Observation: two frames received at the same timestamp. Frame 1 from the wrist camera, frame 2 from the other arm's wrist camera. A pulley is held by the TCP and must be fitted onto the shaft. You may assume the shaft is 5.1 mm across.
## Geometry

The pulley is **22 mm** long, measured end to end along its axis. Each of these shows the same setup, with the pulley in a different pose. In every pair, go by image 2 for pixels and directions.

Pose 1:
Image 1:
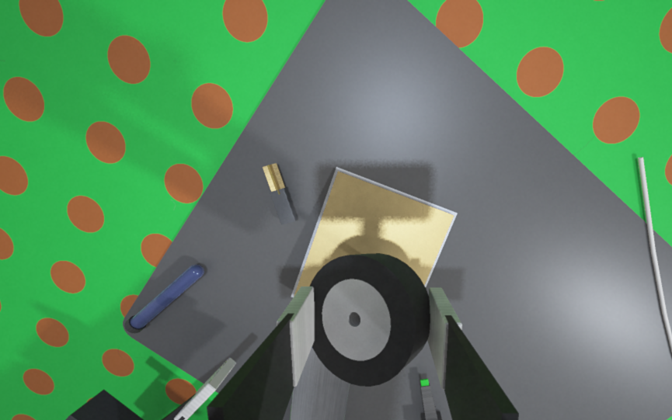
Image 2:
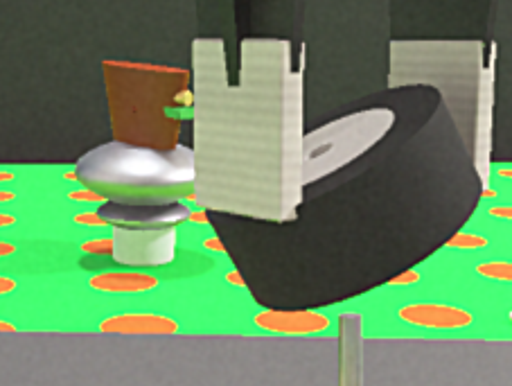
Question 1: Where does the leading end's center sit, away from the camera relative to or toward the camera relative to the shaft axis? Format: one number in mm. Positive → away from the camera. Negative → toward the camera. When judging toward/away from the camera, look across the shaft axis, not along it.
-2
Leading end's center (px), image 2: (365, 238)
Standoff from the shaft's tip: 17 mm

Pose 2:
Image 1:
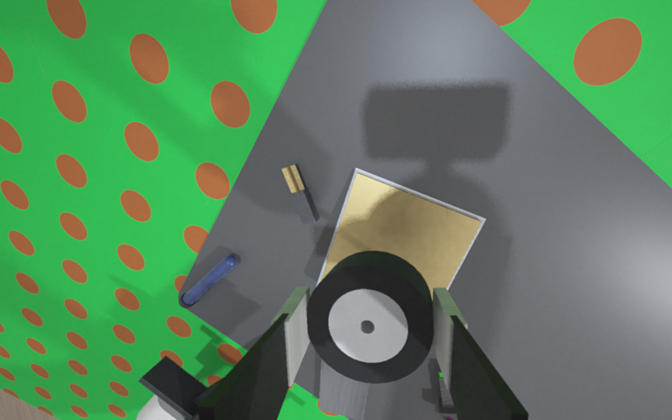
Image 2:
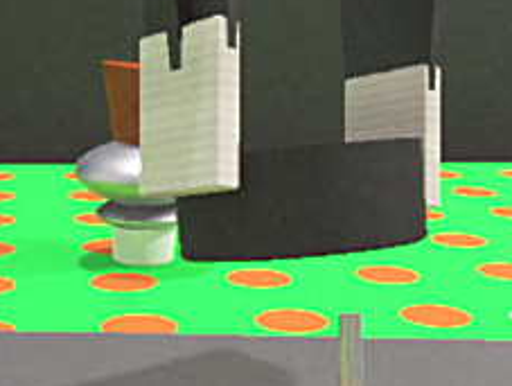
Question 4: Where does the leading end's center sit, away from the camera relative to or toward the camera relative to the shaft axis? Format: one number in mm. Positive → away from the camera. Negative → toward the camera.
3
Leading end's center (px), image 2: (303, 248)
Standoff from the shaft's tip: 14 mm

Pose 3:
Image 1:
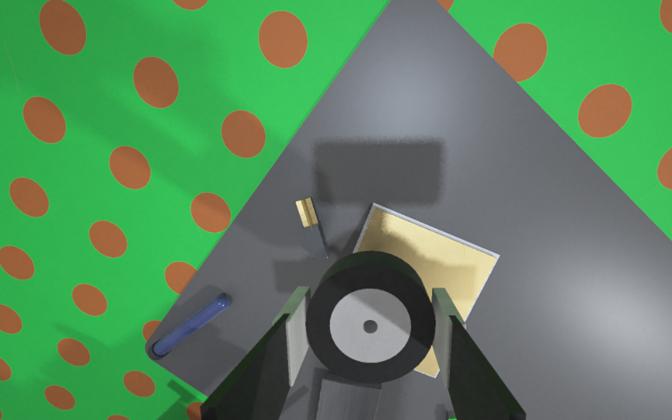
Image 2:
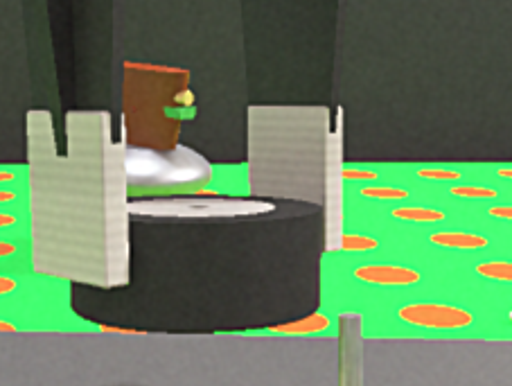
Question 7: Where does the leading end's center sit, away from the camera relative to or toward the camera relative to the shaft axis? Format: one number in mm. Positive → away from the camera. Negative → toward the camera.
0
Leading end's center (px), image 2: (197, 306)
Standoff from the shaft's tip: 2 mm

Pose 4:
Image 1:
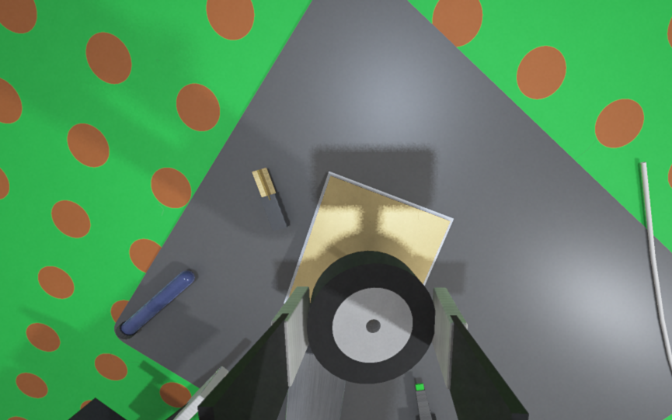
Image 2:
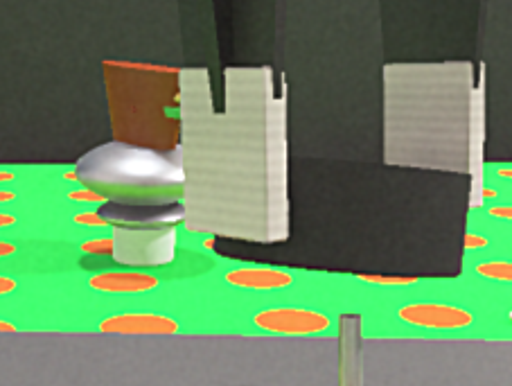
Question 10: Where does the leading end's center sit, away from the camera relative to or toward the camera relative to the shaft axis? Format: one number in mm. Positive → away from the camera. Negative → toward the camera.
1
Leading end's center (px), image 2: (335, 264)
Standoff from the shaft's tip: 11 mm
